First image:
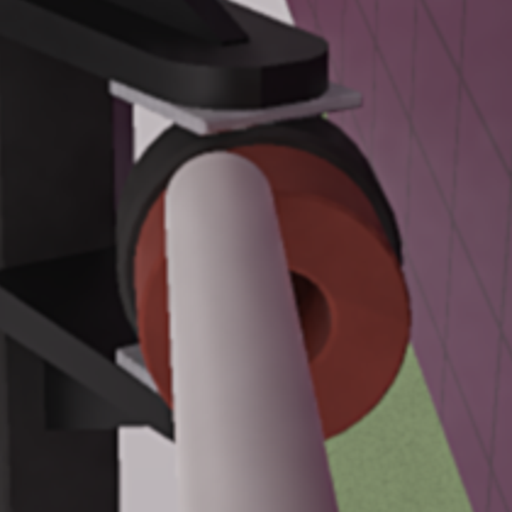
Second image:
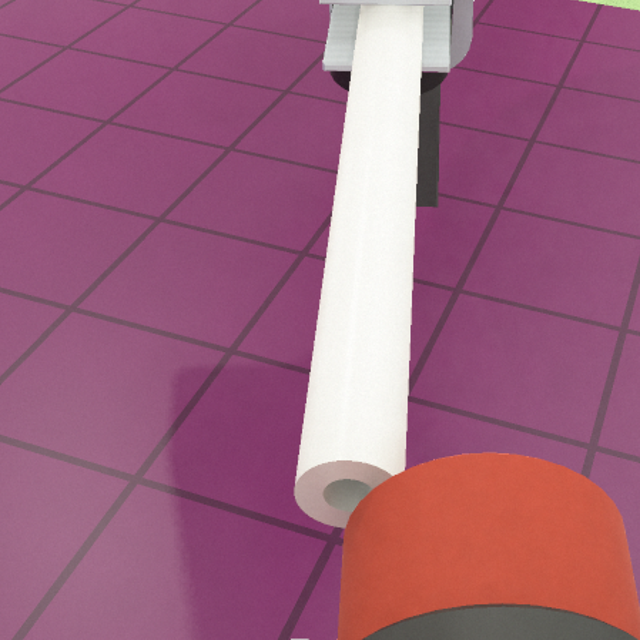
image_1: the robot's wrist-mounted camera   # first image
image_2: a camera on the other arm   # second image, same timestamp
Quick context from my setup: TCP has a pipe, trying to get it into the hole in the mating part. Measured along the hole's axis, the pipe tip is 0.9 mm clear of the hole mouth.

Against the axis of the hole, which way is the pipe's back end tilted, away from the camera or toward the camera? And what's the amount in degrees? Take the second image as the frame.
toward, 1.3 deg
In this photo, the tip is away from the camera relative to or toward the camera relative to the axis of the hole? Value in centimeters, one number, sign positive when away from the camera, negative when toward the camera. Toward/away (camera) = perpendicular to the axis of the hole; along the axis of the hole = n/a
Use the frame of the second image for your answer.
-0.46
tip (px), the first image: (218, 203)
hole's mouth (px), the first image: (276, 324)
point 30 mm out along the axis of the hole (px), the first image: (322, 503)
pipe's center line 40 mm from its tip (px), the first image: (249, 444)
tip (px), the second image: (349, 495)
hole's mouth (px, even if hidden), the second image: (483, 542)
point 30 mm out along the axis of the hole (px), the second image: (467, 288)
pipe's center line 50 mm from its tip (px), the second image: (381, 128)
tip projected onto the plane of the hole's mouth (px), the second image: (348, 505)
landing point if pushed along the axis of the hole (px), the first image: (218, 200)
